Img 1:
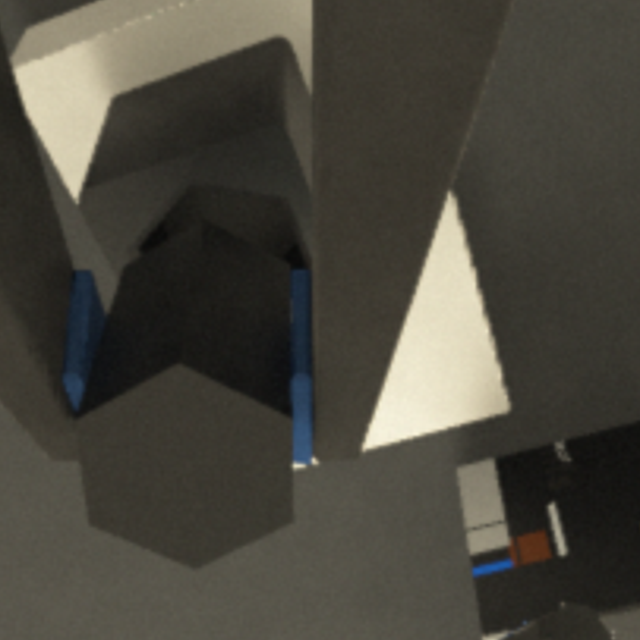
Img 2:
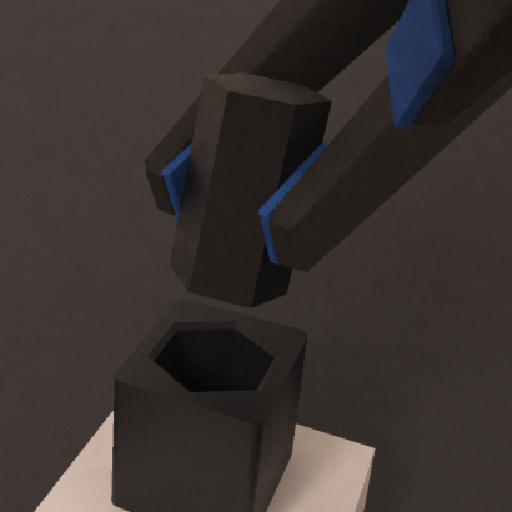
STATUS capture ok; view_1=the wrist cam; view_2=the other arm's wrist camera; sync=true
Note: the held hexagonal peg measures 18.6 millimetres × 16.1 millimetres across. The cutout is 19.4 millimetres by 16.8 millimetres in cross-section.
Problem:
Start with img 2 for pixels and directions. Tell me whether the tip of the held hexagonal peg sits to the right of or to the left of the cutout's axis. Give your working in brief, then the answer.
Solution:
Tip at x=227, y=279, cutout at x=215, y=354
Gap along the axis ≈ 12.2 mm
Pushed straight in, it lands at x=221, y=346
Its miss has a component of 5.8 px to the right
Scale that way ≈ 6.33 px/mm
Offset = 5.8 / 6.33 = 0.9 mm
Answer: Right
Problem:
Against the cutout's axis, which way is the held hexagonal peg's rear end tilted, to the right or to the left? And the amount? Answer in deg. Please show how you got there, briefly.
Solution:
Tip at x=227, y=279
30 mm back along its center line: x=266, y=91
If it were straight, that would be at x=243, y=93
The difference has a component of 23.6 px to the right
At about 7.1 px/mm, that's 23.6 / 7.1 = 3.3 mm
Its rear end leans asin(3.3 / 30) = 6° that way, so its tip points to the left
Answer: 6 degrees right
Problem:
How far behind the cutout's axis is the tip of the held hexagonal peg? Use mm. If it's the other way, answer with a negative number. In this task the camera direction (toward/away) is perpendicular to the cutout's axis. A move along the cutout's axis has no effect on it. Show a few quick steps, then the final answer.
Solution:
Img 2: tip at x=227, y=279, cutout at x=215, y=354
Img 1: tip at x=209, y=309, cutout at x=225, y=267
Let g be the gap along the axis, d the offset away from img 2's camera, and s the offset to the right in img 2
s ≈ 0.9 mm
In img 2 it looks 11.4 mm out along the axis: 0.82 g + 0.57 d = 11.4
In img 1 it looks 4.3 mm out along the axis: 0.51 g - 0.6 d - 0.62 s = 4.3
Solving: g = 12.3 mm, d = 2.3 mm
Answer: 2.3
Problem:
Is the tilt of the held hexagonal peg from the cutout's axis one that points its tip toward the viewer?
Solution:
Yes
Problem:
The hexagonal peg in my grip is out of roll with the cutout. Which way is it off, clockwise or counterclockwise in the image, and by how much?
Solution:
Clockwise, by 19°.
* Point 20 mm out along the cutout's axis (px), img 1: x=212, y=375
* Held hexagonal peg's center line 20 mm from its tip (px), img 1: x=196, y=406
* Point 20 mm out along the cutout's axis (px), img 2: x=224, y=241
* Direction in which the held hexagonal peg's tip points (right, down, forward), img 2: [-0.16, 0.94, 0.31]
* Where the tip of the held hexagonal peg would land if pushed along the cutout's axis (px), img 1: x=217, y=247
